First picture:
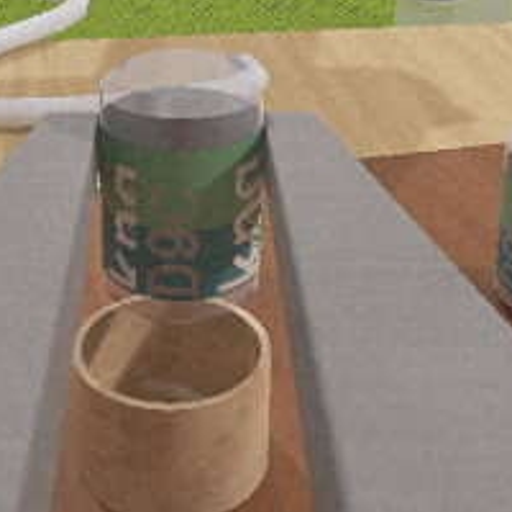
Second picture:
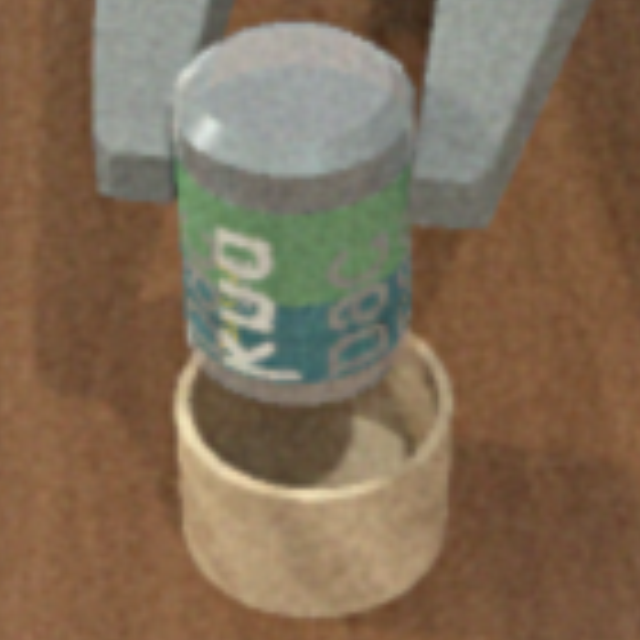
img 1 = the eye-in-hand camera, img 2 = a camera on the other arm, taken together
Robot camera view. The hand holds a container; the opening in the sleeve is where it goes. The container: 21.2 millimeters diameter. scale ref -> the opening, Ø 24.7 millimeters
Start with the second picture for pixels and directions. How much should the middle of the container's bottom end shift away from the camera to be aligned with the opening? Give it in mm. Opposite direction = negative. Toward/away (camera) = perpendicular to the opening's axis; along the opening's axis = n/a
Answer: 0.7

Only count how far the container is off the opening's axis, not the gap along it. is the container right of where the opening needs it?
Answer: no

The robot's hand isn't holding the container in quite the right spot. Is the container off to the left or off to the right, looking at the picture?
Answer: It's off to the left.

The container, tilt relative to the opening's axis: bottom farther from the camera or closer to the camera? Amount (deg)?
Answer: 0°
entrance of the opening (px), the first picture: [171, 345]
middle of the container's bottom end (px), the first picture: [180, 287]
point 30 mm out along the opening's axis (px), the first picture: [170, 143]
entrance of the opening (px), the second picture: [314, 398]
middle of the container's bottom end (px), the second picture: [299, 341]
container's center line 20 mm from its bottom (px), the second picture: [295, 180]
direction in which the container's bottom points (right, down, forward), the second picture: [-0.03, 0.72, 0.69]
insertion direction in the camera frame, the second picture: [-0.03, 0.72, 0.69]
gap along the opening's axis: 8.4 mm
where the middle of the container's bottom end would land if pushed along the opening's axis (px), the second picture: [300, 403]
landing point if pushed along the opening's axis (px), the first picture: [180, 341]
